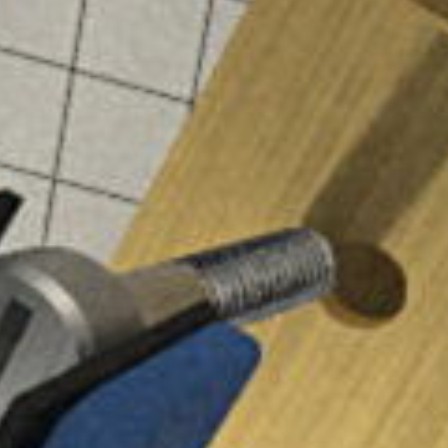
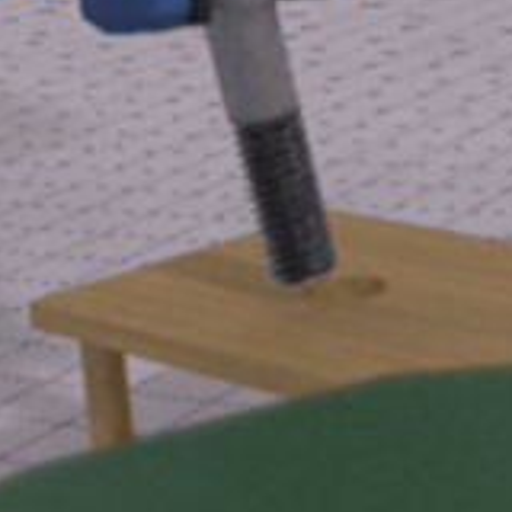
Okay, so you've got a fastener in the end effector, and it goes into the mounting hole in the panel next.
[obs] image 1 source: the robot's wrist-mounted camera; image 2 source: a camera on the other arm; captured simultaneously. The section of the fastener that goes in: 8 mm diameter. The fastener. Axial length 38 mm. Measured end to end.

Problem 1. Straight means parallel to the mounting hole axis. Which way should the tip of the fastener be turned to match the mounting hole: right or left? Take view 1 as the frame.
Left
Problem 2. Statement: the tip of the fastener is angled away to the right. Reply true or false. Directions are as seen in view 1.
true
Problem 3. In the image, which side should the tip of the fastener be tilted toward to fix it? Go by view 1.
Left
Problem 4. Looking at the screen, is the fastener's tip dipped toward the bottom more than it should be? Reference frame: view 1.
Yes
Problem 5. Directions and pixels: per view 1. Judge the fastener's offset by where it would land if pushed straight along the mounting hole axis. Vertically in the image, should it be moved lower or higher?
Lower
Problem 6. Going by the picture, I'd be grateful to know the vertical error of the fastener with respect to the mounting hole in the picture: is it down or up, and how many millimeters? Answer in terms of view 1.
Up, 3 mm
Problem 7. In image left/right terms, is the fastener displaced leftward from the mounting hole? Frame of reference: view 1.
Yes
